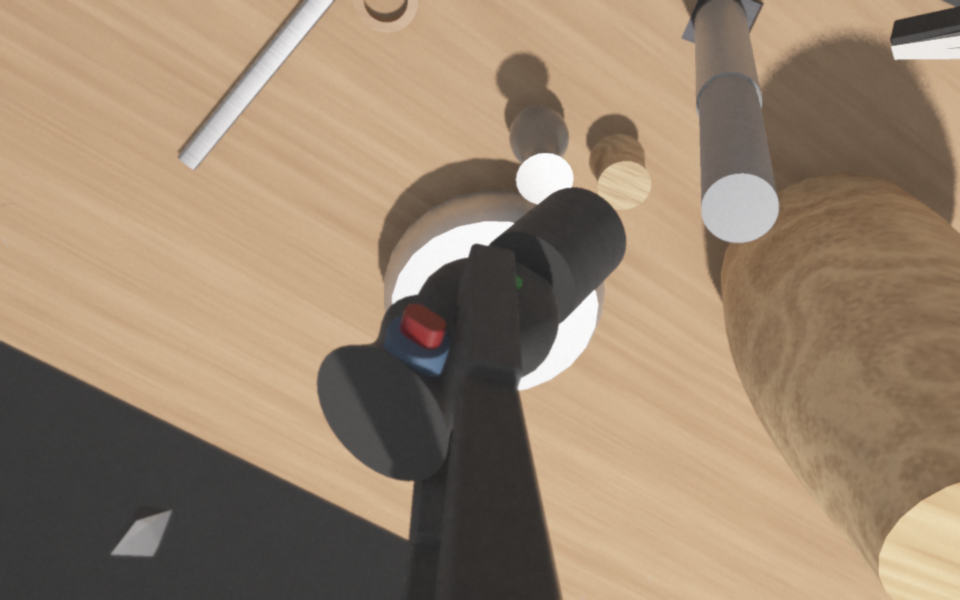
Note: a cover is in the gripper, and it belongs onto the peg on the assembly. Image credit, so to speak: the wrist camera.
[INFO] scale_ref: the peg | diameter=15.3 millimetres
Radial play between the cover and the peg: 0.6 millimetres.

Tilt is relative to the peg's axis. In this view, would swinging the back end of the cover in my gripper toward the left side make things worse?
Yes
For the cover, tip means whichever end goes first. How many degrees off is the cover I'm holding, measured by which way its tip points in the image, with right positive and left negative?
21°
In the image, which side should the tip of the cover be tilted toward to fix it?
Left
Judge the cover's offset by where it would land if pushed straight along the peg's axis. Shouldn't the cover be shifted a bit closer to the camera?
Yes
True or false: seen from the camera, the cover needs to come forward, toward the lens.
True
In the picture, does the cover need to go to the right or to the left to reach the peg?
It needs to go to the right.
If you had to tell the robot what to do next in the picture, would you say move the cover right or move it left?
I'd say move it right.
